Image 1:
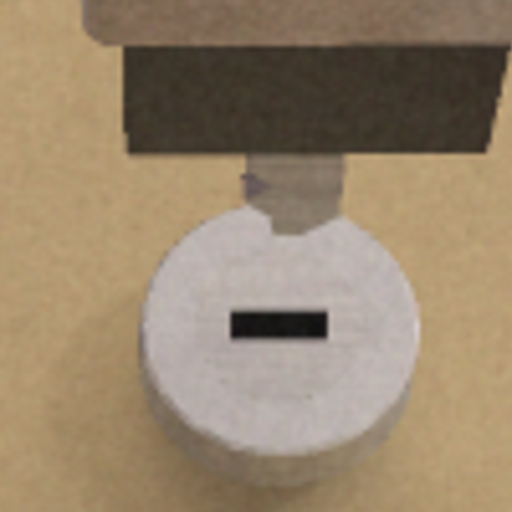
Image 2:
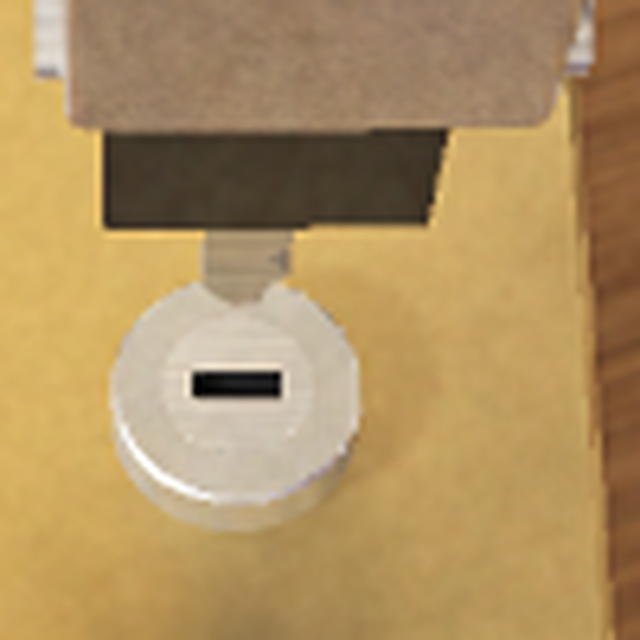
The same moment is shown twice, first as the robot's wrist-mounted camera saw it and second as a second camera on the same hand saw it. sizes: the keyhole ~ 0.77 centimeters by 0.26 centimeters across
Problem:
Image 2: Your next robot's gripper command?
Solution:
It's lined up and straight, so guide it straight in.
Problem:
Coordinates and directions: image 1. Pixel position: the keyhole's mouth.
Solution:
(279, 325)
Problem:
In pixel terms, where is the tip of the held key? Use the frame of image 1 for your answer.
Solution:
(288, 222)
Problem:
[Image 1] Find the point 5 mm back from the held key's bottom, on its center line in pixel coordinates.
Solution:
(290, 190)
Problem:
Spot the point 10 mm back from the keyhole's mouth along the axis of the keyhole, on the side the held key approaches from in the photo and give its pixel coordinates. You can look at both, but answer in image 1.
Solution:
(284, 267)
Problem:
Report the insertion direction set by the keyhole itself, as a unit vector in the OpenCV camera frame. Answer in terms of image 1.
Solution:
[-0.01, 0.31, 0.95]
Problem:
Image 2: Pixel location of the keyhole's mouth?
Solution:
(237, 386)
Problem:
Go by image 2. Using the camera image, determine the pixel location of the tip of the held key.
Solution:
(245, 293)
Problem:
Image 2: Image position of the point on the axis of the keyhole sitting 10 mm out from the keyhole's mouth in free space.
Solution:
(241, 334)
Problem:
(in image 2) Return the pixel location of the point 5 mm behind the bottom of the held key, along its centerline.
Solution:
(247, 264)
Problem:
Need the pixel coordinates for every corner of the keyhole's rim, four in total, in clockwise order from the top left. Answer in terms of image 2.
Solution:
(193, 372), (280, 372), (281, 399), (193, 399)
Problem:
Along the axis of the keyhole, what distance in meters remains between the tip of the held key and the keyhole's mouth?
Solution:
0.017 m
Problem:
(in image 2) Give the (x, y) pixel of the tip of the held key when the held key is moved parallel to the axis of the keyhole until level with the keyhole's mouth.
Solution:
(237, 386)
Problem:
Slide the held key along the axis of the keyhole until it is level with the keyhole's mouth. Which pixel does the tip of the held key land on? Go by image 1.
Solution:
(279, 325)
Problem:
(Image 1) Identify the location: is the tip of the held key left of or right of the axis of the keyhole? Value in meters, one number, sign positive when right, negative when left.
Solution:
0.000
